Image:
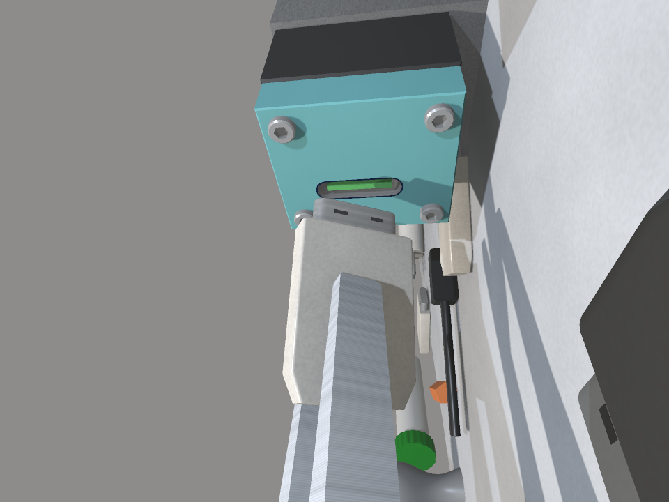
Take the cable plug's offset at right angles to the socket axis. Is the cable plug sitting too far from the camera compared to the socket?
No

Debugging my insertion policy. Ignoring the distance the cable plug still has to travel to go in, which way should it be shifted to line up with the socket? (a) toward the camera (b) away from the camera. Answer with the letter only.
b

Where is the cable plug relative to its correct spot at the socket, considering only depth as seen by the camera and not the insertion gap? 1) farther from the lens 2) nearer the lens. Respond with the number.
2

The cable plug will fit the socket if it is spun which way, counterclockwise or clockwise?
counterclockwise

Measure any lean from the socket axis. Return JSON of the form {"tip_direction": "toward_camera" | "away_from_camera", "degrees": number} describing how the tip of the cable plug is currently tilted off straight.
{"tip_direction": "toward_camera", "degrees": 15}

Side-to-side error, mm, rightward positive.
-0.8 mm

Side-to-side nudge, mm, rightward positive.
0.8 mm
